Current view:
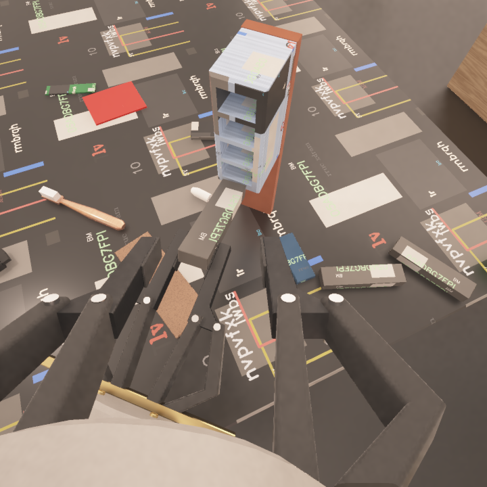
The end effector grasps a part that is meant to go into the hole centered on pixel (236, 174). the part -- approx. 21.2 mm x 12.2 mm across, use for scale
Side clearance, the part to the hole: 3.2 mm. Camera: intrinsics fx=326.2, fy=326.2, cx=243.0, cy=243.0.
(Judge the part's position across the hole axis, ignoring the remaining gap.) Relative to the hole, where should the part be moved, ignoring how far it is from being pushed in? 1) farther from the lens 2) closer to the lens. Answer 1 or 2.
2

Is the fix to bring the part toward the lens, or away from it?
Toward the lens, 13.1 mm.

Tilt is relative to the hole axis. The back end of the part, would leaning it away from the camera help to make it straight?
Yes

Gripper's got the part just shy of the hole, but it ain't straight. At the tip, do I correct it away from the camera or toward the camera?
Toward
